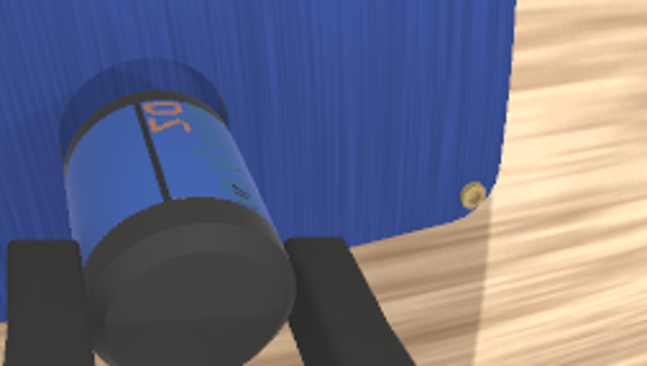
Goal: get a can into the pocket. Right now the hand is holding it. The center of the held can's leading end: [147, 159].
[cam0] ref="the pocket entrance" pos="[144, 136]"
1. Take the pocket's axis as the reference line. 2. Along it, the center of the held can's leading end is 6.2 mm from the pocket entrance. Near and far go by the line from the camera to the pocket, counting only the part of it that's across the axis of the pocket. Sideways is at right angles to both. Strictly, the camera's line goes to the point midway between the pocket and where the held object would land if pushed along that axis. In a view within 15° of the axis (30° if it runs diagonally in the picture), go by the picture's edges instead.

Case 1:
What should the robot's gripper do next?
It's lined up and straight, so push it straight in.
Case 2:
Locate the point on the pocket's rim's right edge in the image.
[226, 111]
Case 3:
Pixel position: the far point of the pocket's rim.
[164, 202]
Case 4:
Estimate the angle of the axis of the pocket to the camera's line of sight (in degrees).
32.4
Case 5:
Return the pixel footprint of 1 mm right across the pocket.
6.9
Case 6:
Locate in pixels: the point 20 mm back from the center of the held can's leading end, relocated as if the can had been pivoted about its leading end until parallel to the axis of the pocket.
[174, 250]
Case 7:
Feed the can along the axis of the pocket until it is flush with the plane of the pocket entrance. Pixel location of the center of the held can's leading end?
[140, 136]
